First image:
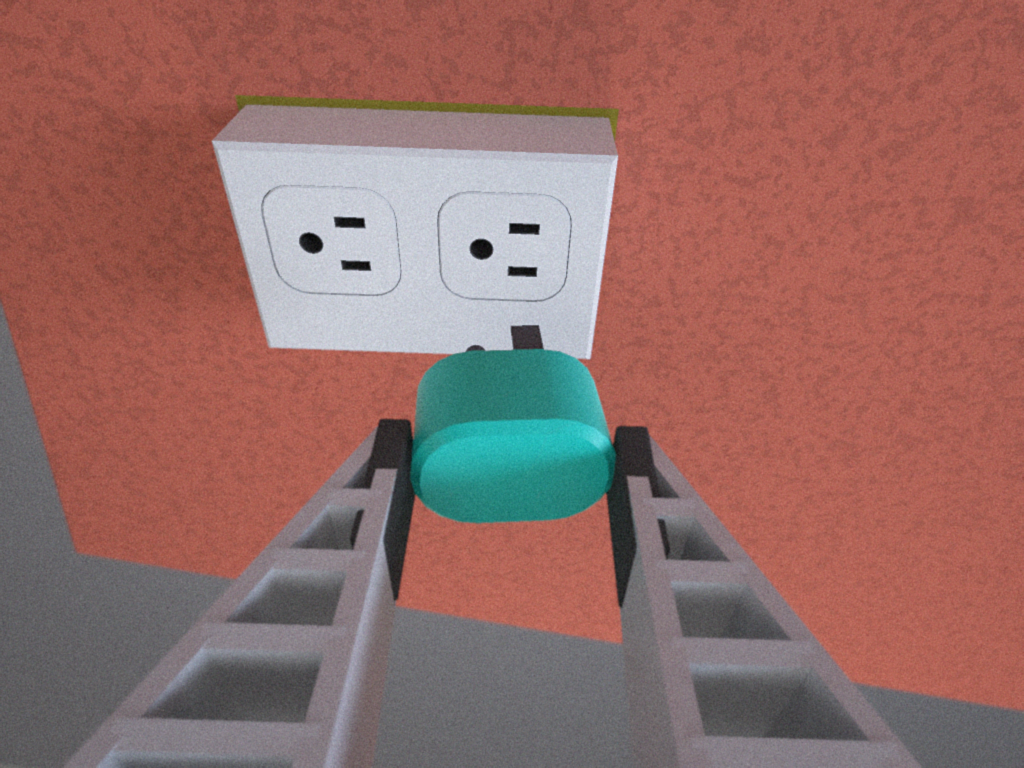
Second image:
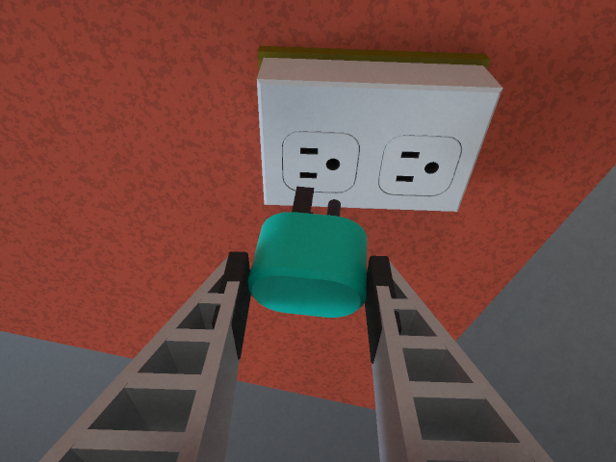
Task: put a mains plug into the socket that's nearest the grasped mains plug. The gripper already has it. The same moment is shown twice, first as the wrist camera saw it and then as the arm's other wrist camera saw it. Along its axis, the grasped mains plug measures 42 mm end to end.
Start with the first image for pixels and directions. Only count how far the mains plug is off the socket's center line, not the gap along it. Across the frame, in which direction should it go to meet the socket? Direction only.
left
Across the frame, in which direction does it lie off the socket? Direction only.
right
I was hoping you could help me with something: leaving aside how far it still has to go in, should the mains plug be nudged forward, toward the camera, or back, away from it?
forward
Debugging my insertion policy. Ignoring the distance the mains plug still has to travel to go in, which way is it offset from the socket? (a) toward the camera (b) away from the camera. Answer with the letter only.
b
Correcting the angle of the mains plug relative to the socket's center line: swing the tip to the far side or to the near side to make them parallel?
Near side
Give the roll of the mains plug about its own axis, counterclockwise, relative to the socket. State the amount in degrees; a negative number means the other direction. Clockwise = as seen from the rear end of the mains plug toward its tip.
0
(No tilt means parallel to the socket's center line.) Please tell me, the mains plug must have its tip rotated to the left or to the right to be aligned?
To the right.
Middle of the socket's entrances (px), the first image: (503, 250)
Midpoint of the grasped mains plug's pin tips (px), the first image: (501, 351)
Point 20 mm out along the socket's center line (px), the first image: (501, 292)
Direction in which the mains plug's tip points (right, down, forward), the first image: [-0.07, -0.57, 0.82]
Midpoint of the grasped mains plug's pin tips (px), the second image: (318, 201)
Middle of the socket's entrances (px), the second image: (320, 163)
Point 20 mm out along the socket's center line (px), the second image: (320, 189)
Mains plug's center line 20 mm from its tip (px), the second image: (313, 242)
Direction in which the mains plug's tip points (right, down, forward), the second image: [0.11, -0.74, 0.66]
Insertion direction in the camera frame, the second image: [0.02, -0.67, 0.75]
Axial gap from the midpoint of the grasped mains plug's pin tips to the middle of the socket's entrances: 35.6 mm
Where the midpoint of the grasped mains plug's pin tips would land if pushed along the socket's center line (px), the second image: (319, 152)
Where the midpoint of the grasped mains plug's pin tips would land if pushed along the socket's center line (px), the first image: (506, 269)
